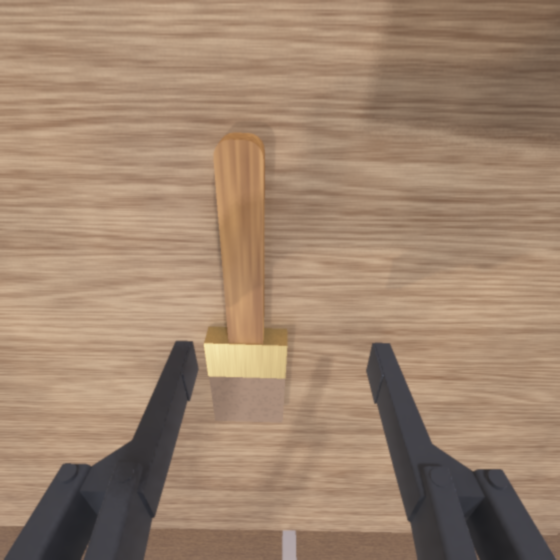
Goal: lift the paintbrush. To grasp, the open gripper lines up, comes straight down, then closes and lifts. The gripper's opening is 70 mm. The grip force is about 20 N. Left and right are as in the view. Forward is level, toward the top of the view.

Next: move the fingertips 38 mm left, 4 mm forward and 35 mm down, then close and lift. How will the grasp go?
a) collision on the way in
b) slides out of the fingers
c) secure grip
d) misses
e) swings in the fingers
c

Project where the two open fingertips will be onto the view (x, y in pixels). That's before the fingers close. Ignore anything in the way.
[133, 295] and [277, 296]

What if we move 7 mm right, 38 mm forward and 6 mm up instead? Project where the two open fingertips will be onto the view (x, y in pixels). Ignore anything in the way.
[195, 288] and [411, 290]
